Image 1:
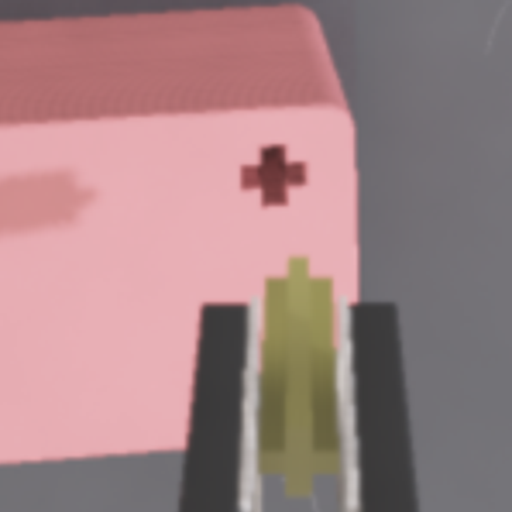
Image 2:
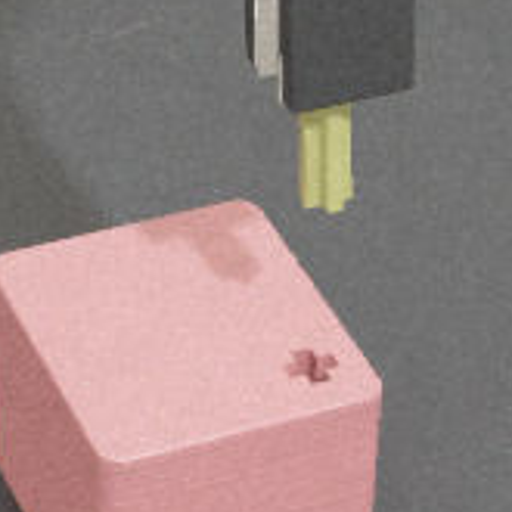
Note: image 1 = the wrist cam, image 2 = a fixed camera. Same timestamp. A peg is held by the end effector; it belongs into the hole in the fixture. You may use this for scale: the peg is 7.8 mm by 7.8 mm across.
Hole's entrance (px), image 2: (311, 365)
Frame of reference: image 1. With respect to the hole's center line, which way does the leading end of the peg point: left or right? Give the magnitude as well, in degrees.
6° right
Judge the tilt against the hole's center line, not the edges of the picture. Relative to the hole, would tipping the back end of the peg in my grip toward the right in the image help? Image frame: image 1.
Yes
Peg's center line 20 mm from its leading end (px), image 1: (298, 379)
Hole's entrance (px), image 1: (274, 175)
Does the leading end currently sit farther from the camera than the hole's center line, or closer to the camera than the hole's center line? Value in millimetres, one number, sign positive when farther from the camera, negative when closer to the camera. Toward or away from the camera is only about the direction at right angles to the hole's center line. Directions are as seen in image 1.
-0.9
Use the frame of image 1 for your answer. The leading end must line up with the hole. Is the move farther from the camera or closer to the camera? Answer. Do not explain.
Farther
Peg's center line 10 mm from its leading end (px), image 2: (325, 146)
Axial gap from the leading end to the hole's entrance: 34.4 mm
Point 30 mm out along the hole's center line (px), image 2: (319, 222)
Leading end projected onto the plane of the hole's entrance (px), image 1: (274, 169)
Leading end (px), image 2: (326, 199)
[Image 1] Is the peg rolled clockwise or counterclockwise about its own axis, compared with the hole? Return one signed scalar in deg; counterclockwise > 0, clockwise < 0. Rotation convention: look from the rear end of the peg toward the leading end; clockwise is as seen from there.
-2
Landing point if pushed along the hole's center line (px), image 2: (316, 364)
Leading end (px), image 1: (298, 286)
